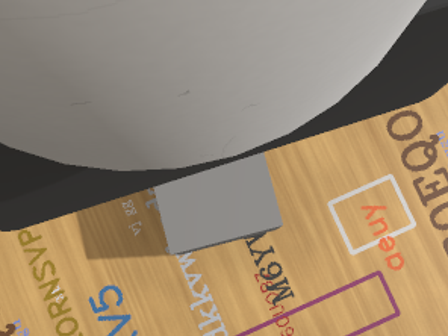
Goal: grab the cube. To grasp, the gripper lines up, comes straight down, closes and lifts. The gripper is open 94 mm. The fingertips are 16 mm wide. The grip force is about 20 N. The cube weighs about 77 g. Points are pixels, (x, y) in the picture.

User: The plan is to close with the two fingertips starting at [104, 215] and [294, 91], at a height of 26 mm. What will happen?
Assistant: It's held firmly, and lifts cleanly.
